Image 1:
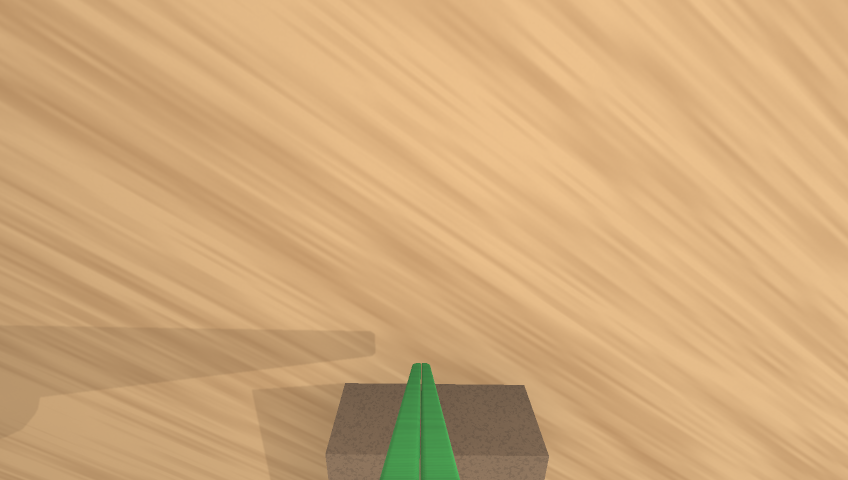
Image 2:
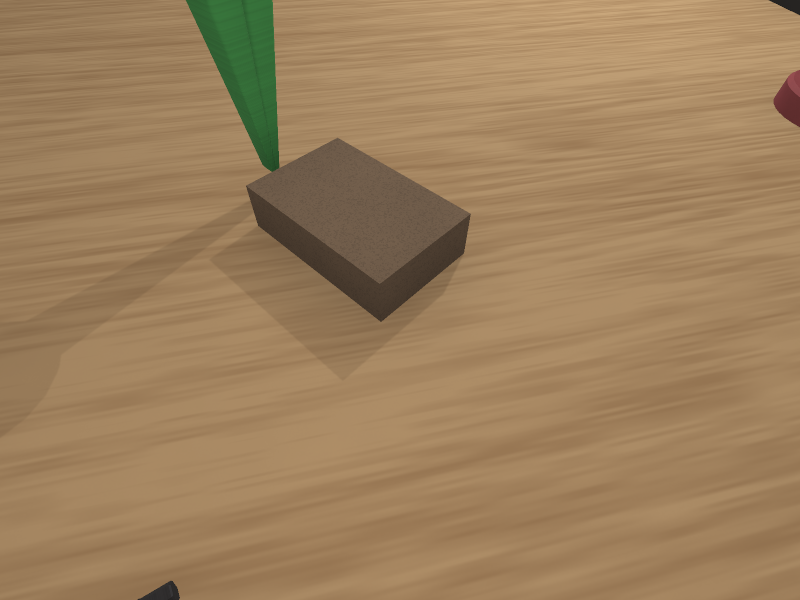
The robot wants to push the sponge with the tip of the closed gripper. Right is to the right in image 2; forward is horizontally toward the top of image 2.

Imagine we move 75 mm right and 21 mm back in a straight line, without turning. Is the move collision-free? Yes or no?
No
